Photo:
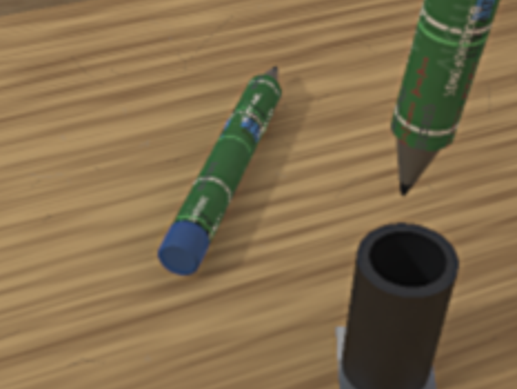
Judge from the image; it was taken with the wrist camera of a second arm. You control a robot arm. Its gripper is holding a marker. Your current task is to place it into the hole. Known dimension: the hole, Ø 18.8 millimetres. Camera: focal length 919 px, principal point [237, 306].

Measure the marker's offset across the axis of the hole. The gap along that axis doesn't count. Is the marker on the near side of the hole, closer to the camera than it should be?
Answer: Yes
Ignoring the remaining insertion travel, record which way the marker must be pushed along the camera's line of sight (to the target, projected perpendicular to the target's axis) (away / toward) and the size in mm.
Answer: Away, 3 mm
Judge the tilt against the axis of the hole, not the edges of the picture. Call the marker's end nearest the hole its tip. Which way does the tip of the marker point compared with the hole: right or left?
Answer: Left
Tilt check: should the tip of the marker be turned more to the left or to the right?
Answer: right
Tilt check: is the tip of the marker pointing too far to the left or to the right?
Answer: left
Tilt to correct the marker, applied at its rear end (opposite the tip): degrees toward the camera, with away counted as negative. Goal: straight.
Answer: 3°
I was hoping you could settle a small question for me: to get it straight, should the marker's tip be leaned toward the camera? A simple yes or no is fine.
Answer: No
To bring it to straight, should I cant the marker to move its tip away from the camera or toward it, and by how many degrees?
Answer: Tip away from the camera, 3°
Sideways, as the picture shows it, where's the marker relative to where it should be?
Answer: Too far left
